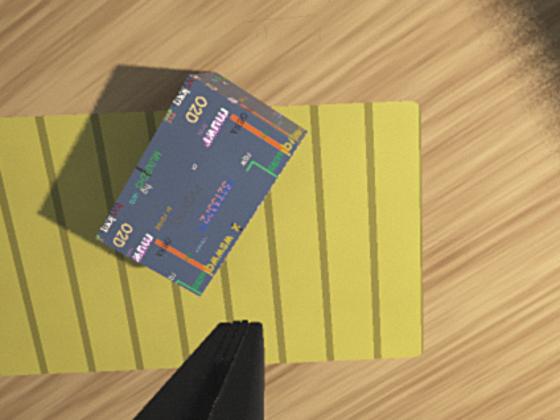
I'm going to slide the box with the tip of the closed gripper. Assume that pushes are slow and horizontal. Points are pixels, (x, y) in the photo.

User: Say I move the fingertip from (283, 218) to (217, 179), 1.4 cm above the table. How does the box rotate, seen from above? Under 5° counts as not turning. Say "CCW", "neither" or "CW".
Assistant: neither
